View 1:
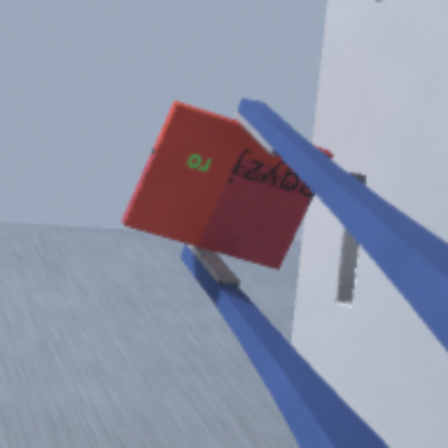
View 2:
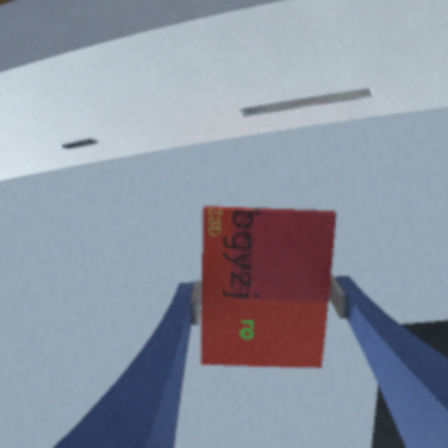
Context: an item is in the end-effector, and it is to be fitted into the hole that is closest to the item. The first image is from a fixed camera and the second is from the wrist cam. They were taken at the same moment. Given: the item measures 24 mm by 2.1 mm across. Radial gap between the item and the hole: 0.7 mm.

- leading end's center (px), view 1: [304, 210]
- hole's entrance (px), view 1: [351, 239]
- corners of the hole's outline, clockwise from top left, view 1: [350, 172], [366, 175], [351, 305], [336, 302]
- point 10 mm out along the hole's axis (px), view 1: [322, 243]
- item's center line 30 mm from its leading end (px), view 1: [158, 166]
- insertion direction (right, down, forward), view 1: [0.61, -0.09, 0.79]
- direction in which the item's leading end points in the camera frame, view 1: [0.88, 0.24, 0.41]
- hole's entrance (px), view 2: [305, 102]
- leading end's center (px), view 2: [269, 209]
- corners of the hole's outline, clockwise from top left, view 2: [239, 109], [369, 88], [372, 96], [245, 116]
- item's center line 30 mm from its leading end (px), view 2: [261, 356]
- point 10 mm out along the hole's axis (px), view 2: [308, 151]
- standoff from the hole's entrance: 21 mm
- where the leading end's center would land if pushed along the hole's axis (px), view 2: [264, 103]
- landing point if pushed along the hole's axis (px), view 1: [366, 203]

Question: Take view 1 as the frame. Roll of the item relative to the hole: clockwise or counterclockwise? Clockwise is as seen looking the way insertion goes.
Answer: clockwise

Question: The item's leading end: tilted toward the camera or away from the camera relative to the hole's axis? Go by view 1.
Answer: toward

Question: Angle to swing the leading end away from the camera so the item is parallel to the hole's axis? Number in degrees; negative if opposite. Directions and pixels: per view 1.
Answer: 26

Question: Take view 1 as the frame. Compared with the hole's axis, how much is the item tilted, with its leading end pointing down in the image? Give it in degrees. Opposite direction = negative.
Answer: 21

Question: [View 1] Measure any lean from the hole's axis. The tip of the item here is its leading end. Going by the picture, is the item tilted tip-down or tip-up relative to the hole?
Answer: tip-down

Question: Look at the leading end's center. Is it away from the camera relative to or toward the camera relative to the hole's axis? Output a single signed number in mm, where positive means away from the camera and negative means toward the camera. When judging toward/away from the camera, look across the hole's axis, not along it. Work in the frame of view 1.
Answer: -4

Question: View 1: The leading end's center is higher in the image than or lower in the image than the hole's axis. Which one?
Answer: higher

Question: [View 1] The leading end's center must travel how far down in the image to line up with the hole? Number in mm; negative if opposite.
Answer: 6

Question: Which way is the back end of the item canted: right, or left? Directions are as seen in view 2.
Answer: It's canted left.

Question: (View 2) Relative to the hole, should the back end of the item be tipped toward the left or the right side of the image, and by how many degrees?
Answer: Toward the right side, 6 degrees
